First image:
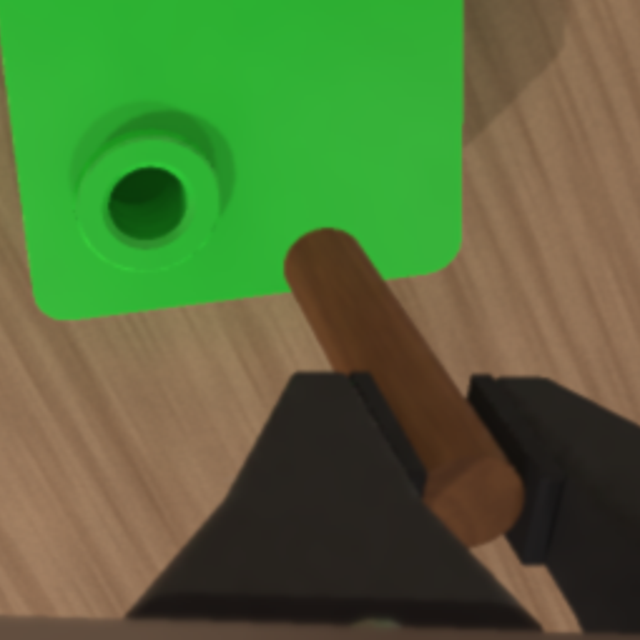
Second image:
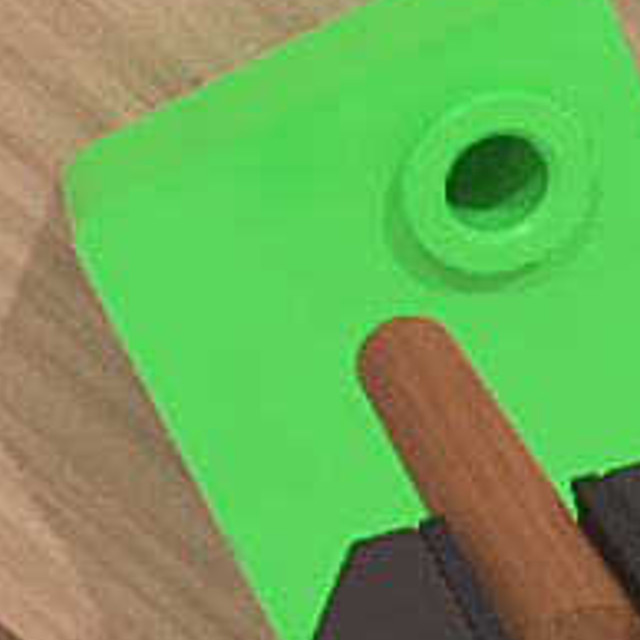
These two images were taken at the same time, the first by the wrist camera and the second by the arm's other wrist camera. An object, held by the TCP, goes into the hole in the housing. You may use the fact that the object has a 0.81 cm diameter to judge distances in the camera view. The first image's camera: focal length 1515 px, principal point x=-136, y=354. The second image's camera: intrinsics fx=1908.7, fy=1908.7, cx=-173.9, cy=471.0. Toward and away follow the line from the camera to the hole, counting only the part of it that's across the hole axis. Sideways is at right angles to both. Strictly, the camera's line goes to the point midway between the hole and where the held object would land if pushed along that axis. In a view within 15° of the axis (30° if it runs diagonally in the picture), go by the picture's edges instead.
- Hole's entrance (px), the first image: x=148, y=206
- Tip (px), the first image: x=323, y=264
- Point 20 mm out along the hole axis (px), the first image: x=172, y=272
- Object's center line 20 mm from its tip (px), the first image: x=374, y=349
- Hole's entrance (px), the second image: x=499, y=187
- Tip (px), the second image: x=405, y=361
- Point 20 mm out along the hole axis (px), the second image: x=567, y=262
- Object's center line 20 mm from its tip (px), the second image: x=469, y=468
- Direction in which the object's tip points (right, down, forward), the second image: [0.04, -0.44, 0.90]
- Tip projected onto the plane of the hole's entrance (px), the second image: x=346, y=262
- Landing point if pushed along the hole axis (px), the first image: x=276, y=187

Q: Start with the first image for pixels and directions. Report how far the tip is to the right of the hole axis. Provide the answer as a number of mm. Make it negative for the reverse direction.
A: +13.9

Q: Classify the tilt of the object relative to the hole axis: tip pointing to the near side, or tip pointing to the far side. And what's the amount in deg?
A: 0.0°

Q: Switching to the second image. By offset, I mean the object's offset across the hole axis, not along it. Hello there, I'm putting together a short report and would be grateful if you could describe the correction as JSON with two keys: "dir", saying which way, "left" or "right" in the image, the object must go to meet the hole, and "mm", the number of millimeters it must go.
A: {"dir": "right", "mm": 12.7}

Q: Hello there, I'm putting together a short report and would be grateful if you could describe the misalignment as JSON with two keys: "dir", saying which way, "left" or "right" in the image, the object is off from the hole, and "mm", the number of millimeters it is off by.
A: {"dir": "left", "mm": 12.7}
